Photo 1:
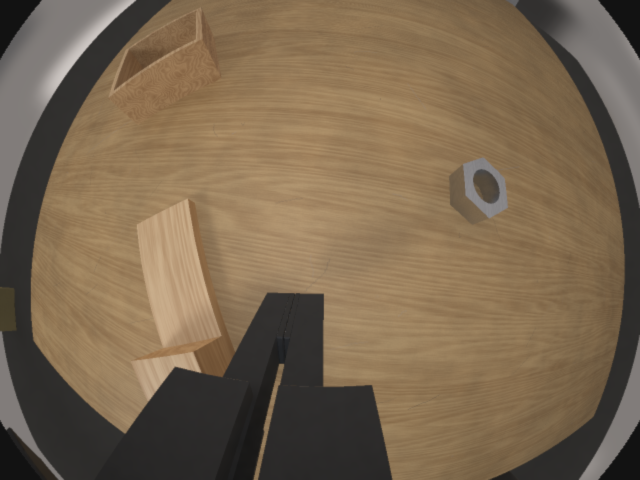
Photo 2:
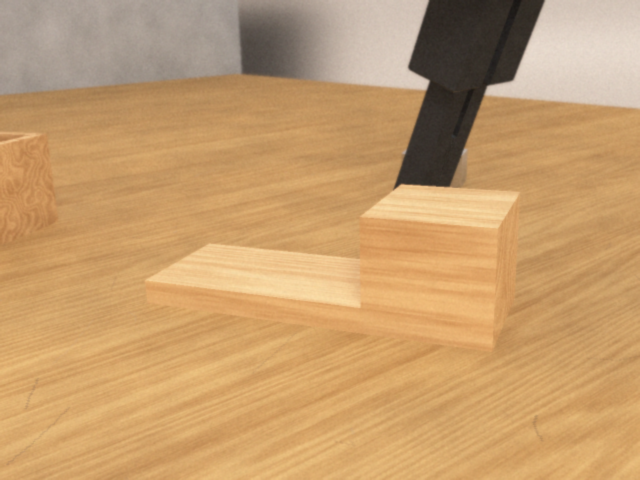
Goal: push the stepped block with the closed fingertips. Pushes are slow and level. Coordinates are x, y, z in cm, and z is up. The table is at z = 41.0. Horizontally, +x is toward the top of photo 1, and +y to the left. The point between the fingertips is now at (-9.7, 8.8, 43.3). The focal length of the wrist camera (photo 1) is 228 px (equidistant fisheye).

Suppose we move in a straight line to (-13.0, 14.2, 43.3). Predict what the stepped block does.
It slides, and turns clockwise by about 20° (seen from above).
